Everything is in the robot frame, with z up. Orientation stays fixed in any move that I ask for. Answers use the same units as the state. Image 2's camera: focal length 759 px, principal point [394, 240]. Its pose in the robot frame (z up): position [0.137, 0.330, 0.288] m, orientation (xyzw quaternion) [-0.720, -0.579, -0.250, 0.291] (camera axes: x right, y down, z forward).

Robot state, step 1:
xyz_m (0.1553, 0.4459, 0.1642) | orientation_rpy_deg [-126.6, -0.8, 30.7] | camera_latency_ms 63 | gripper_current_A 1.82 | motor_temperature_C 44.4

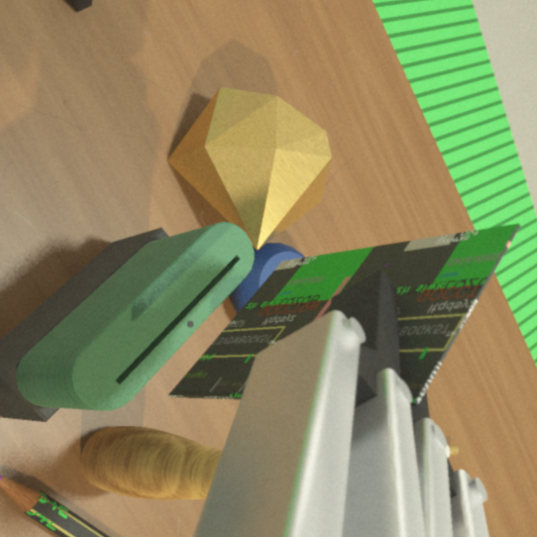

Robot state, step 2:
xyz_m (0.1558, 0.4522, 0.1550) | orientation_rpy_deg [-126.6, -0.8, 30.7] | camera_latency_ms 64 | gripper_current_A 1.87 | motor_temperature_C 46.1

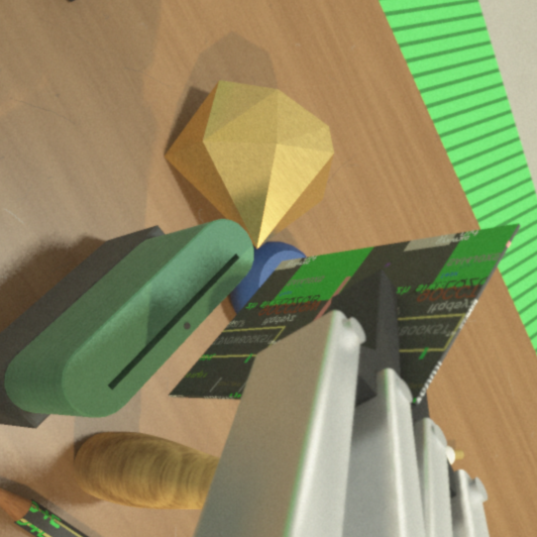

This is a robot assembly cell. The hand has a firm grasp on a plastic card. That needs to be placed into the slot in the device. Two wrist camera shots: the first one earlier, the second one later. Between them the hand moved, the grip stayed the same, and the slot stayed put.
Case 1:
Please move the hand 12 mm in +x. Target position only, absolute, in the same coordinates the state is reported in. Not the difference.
(0.1678, 0.4522, 0.1550)

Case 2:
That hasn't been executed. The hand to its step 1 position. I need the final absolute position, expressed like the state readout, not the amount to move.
(0.1553, 0.4459, 0.1642)
